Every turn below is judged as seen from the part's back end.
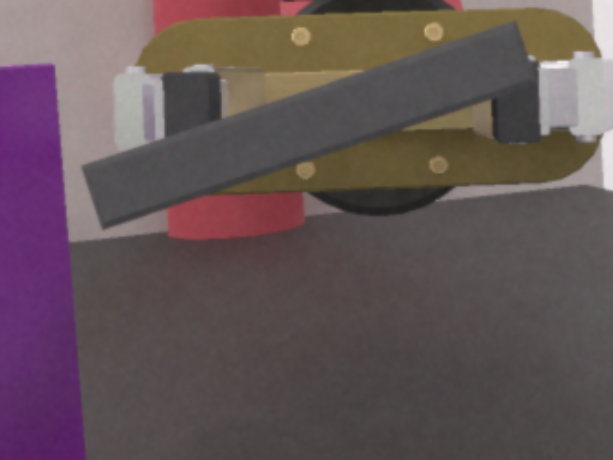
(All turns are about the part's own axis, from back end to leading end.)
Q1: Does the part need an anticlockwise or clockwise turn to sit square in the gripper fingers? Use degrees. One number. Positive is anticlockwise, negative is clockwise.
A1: 17
